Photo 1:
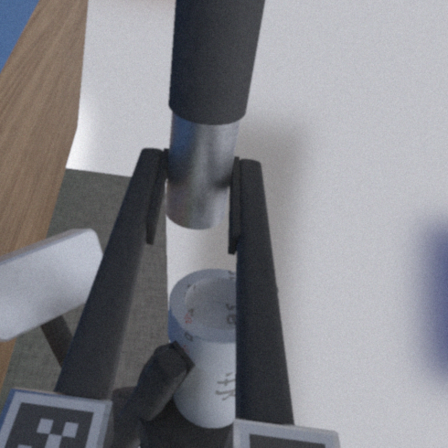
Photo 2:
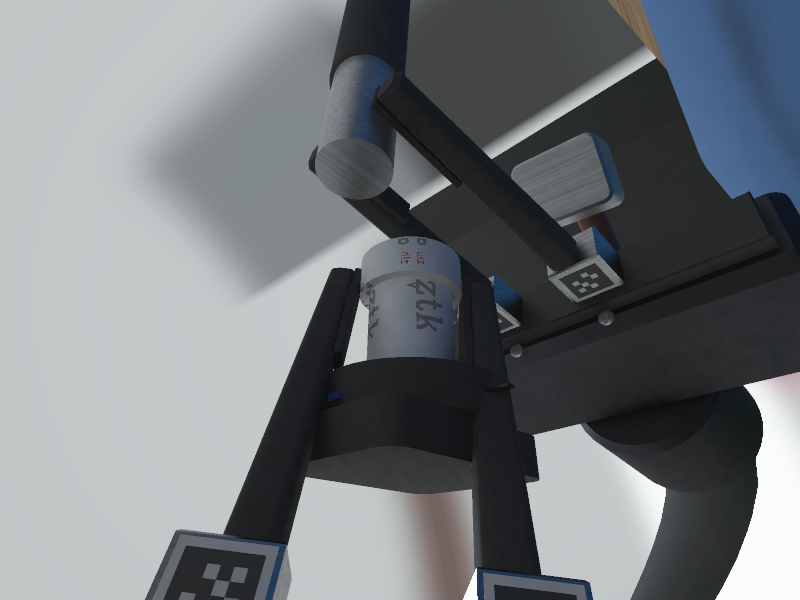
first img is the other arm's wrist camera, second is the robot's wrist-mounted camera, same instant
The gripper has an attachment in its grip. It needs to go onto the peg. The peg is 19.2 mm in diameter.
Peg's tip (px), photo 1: (194, 210)
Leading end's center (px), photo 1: (220, 301)
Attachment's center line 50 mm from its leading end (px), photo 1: (206, 418)
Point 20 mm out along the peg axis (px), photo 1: (188, 256)
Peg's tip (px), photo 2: (354, 170)
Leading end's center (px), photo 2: (410, 265)
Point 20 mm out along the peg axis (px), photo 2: (345, 231)
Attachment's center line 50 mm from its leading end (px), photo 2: (410, 445)
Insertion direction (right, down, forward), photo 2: [0.05, -0.82, 0.57]
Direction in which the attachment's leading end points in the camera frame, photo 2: [0.01, -0.87, 0.49]
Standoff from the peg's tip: 6.8 mm
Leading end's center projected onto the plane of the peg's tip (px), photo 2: (411, 246)
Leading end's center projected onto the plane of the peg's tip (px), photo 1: (223, 284)
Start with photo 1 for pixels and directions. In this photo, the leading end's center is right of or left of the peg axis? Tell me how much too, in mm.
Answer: Right, 11.4 mm
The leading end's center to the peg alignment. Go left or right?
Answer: Left
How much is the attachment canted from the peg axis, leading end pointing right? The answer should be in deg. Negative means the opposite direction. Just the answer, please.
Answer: -2.4
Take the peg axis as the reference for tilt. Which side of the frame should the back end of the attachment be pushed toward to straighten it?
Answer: Left
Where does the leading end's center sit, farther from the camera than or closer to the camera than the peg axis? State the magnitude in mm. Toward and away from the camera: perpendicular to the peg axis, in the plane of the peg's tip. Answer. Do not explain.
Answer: Closer, 29.2 mm
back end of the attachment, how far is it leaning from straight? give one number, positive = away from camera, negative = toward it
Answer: -4.9°
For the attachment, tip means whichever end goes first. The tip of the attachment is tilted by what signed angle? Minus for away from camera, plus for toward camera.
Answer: -4.9°
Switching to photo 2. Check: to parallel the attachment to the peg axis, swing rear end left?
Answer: Yes
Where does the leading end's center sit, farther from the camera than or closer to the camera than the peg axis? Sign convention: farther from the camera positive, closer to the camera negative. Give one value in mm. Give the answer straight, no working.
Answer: 26.4
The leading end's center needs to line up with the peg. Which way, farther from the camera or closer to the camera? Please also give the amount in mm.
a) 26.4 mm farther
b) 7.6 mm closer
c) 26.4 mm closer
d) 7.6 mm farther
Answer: c
